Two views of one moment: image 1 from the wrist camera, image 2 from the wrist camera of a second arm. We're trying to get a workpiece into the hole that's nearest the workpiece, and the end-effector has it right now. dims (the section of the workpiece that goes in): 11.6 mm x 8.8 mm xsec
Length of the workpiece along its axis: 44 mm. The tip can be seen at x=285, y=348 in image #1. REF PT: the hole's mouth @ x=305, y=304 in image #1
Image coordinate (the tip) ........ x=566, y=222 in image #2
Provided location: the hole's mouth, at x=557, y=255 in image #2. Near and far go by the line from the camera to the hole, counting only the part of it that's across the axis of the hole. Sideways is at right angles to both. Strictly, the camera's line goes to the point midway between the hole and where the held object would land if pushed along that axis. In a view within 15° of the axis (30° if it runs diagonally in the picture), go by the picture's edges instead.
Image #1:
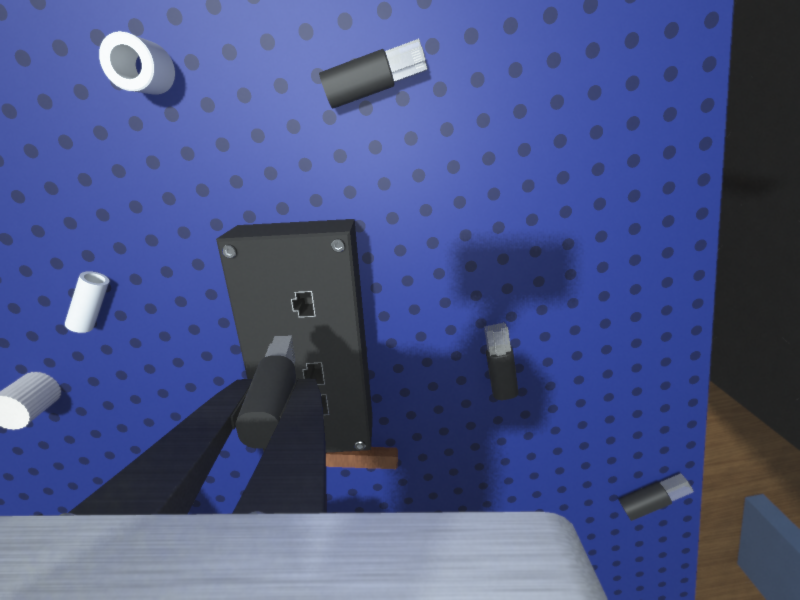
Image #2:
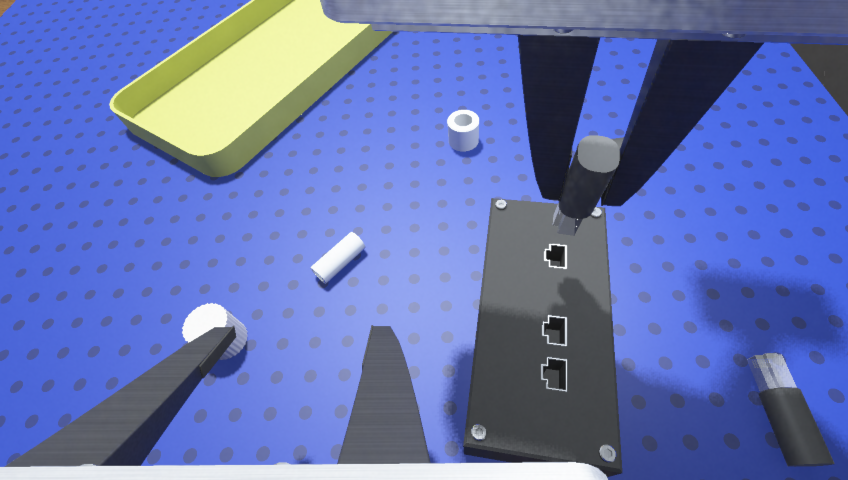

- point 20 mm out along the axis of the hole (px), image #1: x=296, y=323
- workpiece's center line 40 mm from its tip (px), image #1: x=261, y=421
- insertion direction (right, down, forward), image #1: [-0.03, -0.38, 0.93]
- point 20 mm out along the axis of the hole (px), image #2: x=565, y=232
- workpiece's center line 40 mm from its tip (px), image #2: x=595, y=161
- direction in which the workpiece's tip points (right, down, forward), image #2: [0.05, 0.46, 0.89]
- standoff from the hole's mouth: 33.4 mm
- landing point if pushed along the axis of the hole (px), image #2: x=552, y=263
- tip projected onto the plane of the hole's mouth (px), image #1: x=301, y=313

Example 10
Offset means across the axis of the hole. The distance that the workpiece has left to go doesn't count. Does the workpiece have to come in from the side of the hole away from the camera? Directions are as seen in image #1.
Yes

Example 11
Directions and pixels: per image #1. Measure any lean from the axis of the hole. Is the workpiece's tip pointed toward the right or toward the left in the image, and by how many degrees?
Toward the left, 4°

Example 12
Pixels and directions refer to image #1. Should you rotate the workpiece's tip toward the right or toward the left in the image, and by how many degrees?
Toward the right, 4°

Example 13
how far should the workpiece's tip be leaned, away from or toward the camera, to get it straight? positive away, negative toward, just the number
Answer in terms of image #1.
+3°

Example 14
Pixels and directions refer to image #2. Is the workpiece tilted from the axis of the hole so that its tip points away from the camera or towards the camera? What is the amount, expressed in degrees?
away, 4°

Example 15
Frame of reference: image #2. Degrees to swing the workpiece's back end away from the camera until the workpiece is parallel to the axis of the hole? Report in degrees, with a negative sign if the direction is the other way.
4
